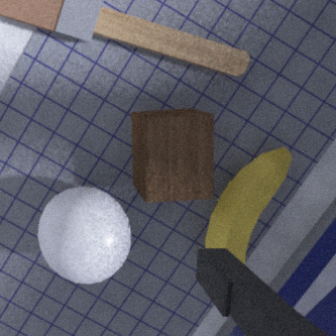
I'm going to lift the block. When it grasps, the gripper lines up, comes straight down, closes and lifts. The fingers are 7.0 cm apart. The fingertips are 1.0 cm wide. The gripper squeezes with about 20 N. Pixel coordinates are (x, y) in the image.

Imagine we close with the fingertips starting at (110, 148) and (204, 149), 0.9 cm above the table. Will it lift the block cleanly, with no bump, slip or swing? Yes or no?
Yes
